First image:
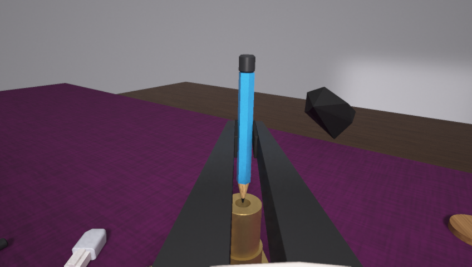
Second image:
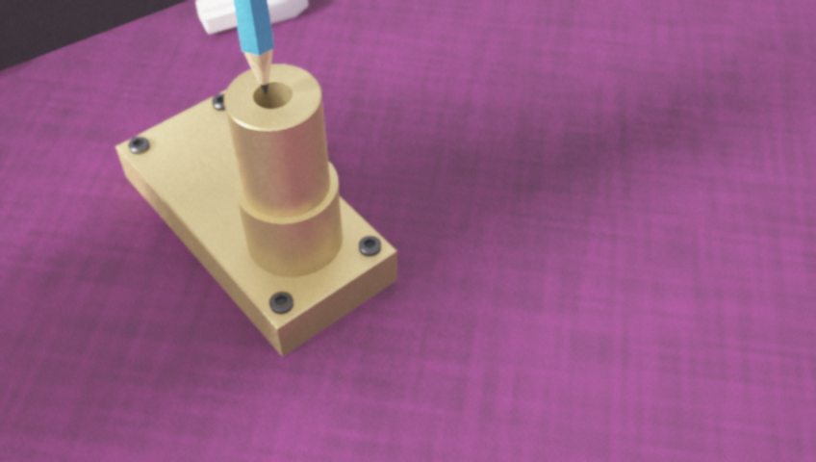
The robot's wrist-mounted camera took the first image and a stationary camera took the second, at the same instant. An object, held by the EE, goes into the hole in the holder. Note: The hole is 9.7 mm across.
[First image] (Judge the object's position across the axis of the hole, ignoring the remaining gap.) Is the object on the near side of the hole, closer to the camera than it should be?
Yes
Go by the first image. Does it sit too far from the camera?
No.
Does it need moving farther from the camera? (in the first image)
Yes.
